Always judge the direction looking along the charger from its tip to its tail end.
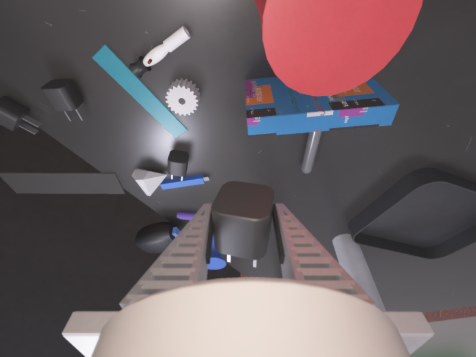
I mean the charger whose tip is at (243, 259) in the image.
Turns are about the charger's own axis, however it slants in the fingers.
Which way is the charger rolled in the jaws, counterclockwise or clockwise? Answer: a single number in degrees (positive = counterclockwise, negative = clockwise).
14
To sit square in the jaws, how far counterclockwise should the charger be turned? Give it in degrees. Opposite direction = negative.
-14
